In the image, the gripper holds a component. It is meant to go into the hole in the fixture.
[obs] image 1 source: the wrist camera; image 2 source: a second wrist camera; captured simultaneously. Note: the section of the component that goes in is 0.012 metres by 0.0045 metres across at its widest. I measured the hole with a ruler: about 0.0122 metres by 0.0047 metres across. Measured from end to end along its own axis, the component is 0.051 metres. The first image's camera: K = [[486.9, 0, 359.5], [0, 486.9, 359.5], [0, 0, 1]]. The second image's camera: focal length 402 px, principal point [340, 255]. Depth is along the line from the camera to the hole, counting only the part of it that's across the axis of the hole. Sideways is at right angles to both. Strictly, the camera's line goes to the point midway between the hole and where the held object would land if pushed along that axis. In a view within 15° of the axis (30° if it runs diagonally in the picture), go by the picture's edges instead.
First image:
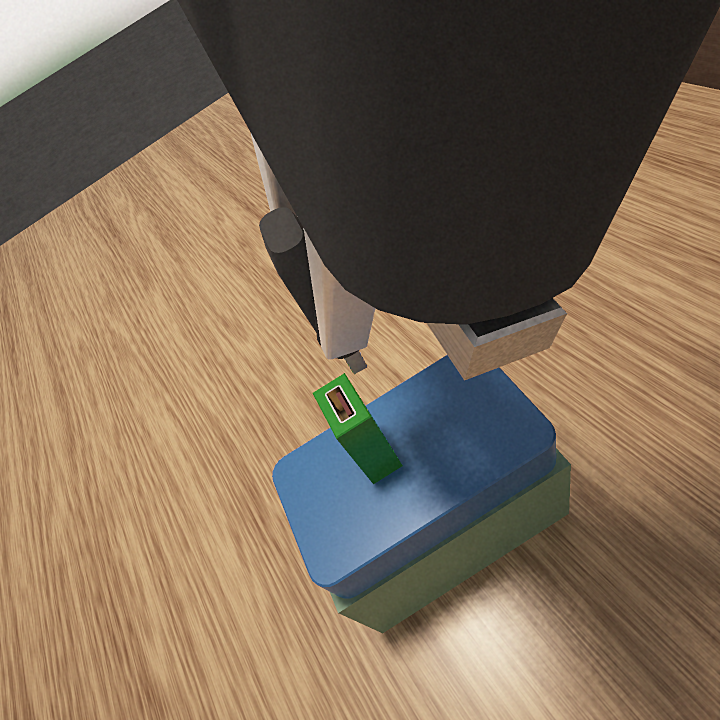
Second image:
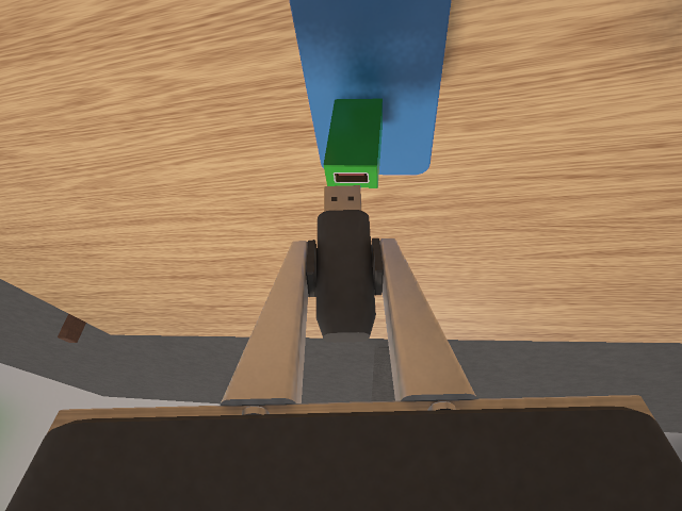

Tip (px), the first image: [352, 355]
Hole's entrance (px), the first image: [340, 403]
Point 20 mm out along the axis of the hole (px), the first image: [315, 368]
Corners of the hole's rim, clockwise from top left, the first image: [326, 394], [338, 386], [355, 413], [341, 422]
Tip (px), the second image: [342, 189]
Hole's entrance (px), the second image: [351, 177]
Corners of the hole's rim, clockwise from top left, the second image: [334, 173], [367, 173], [367, 182], [335, 181]
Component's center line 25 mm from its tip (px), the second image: [344, 253]
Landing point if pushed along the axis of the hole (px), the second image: [346, 156]
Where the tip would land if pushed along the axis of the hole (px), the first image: [369, 383]
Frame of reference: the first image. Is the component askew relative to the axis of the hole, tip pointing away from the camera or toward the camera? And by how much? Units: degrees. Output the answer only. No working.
7 deg away
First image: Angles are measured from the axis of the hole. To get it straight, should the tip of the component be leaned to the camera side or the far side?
Lean it 7° to the camera side.
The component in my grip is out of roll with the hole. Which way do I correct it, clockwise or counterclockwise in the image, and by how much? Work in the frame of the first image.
Counterclockwise, by 4°.
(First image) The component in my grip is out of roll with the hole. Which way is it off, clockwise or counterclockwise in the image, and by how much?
Clockwise, by 4°.
